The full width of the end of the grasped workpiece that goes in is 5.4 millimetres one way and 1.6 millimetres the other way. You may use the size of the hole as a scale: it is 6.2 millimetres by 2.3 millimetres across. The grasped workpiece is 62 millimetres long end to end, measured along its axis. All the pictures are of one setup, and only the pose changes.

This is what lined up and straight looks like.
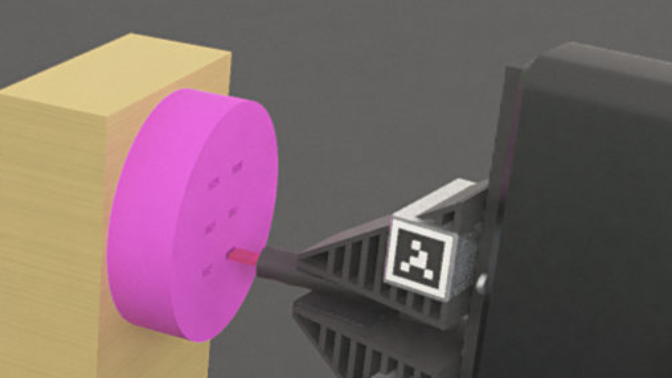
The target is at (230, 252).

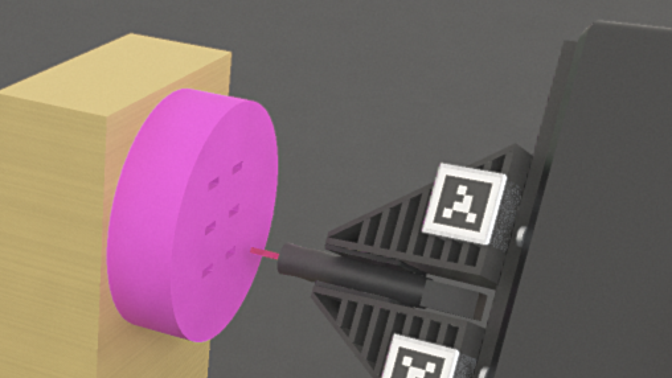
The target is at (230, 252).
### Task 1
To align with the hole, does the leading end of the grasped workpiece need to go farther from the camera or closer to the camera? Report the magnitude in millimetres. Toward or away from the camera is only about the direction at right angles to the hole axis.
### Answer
4.8 mm closer

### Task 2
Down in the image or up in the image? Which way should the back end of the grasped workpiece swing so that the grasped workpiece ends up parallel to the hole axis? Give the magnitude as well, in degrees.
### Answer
0.0°

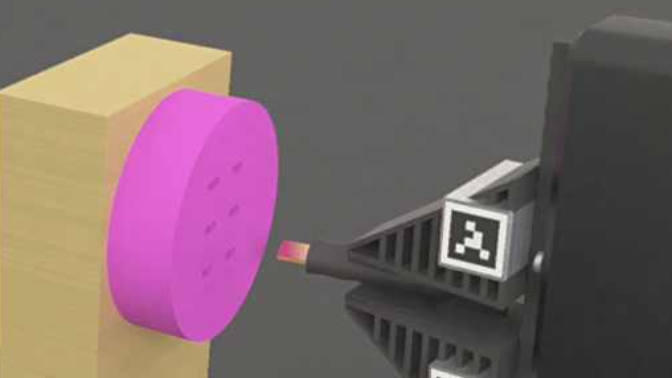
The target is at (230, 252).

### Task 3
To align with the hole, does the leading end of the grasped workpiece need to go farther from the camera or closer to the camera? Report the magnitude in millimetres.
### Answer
4.3 mm closer

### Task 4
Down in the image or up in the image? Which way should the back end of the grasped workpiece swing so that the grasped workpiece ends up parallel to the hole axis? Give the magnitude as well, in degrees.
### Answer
3.1° down

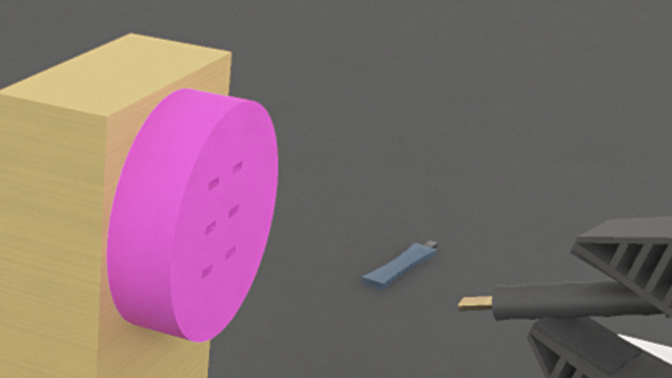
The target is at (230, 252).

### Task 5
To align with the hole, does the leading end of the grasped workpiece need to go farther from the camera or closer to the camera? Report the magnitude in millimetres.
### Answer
0.7 mm closer

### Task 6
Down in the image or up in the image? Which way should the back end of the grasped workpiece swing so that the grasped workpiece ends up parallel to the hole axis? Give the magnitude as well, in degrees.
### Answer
16.1° down

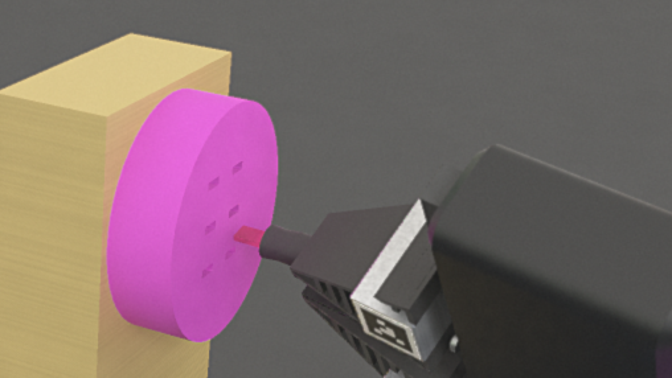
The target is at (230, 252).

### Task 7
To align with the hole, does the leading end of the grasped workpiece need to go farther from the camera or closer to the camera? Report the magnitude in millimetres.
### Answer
1.9 mm farther

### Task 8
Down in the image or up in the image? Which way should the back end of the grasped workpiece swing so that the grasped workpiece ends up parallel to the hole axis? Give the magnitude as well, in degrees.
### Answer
1.9° up

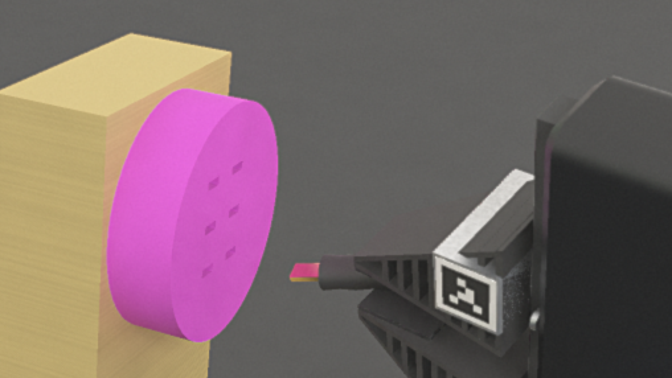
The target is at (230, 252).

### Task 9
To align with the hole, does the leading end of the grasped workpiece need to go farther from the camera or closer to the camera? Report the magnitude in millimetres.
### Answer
1.1 mm farther

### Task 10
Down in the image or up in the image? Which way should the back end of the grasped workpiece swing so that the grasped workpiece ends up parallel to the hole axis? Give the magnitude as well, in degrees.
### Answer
13.3° down
